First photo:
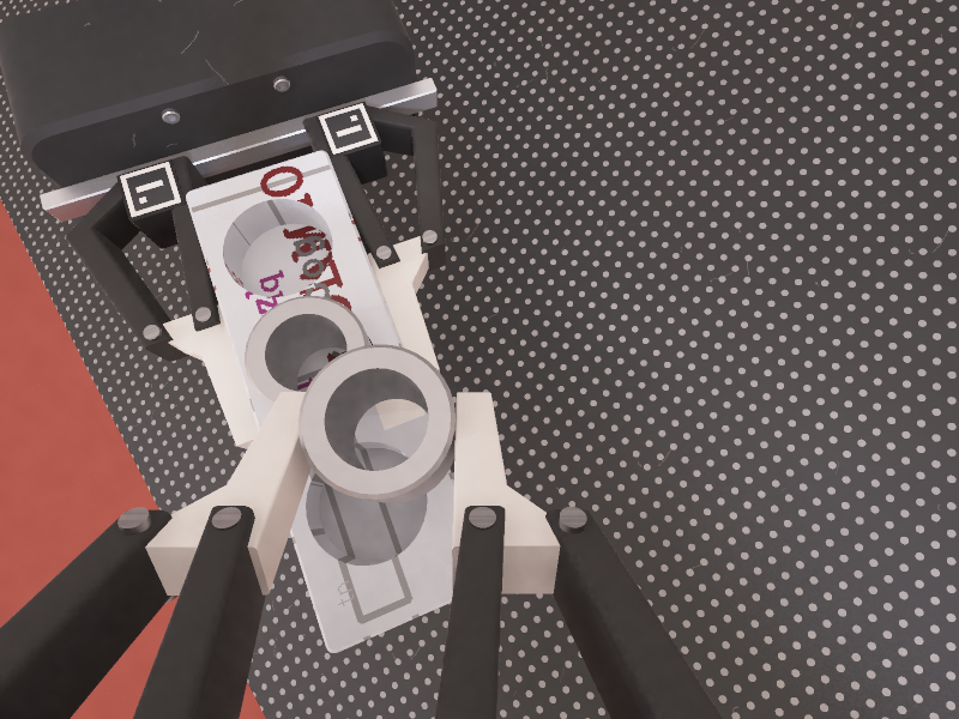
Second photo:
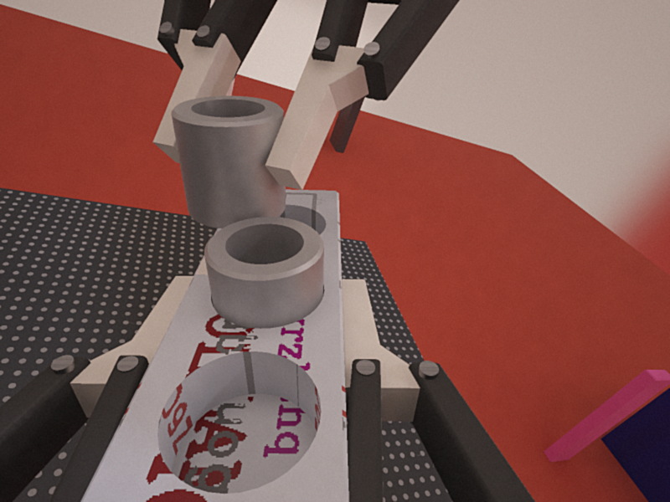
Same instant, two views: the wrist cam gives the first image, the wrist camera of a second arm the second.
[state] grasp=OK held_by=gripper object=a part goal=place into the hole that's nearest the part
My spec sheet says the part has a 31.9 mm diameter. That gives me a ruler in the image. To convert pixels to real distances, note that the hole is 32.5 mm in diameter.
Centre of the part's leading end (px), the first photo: (395, 439)
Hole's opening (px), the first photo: (366, 502)
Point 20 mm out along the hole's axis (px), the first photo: (354, 500)
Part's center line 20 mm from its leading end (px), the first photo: (384, 427)
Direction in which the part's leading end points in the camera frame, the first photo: [-0.02, 0.27, 0.96]
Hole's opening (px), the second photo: (283, 223)
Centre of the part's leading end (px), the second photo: (238, 205)
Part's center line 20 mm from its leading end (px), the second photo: (232, 147)
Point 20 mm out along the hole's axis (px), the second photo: (280, 173)
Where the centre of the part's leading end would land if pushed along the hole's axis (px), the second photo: (241, 237)
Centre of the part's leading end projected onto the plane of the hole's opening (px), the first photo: (399, 444)
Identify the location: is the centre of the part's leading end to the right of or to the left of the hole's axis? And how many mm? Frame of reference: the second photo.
Left, 15.3 mm
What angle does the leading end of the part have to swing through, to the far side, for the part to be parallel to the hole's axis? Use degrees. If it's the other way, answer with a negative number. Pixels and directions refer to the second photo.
-1
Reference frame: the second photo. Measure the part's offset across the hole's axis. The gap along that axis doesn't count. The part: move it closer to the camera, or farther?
Farther
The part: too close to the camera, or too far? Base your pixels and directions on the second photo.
Too close
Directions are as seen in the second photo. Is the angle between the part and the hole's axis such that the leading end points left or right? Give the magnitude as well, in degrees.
Left, 1°
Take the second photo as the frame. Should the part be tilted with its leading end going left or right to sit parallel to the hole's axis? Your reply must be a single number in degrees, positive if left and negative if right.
-1
